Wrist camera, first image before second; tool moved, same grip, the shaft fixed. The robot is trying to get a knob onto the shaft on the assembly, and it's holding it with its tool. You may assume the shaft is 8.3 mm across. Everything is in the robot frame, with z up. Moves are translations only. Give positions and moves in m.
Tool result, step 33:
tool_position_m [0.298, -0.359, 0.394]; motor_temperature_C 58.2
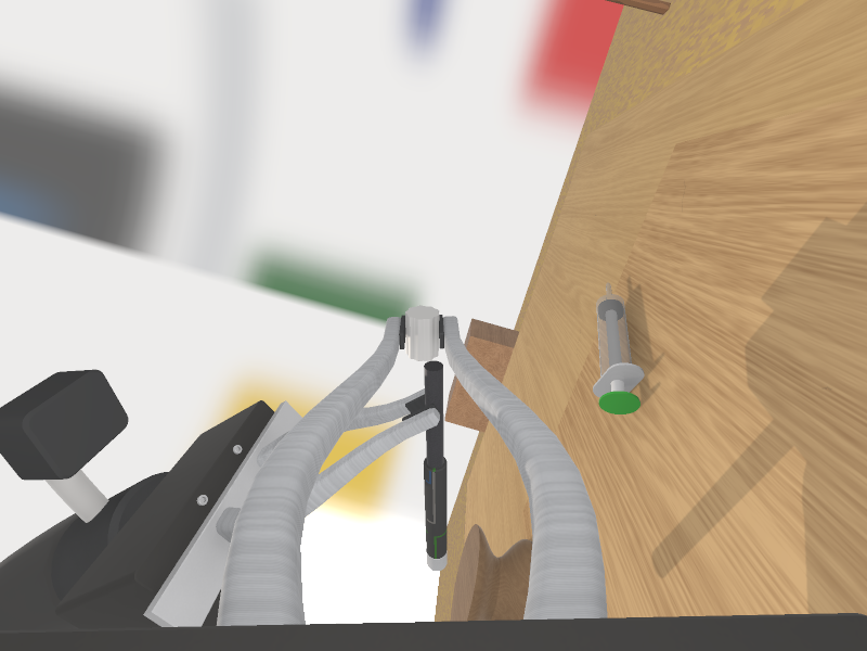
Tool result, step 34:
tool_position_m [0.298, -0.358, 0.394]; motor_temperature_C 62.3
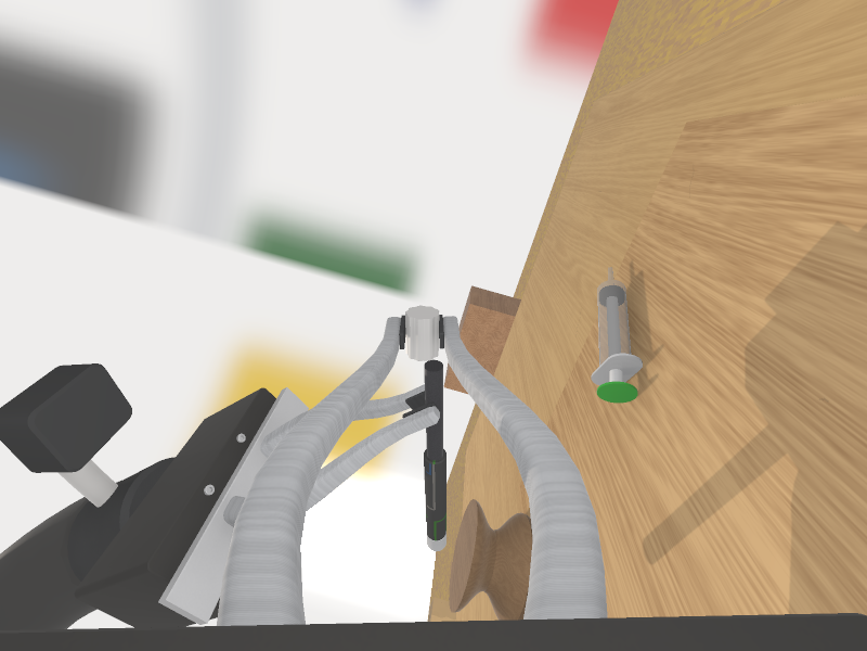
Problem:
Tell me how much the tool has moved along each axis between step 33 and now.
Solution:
[0.000, 0.001, 0.000]
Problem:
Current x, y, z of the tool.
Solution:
[0.298, -0.358, 0.394]
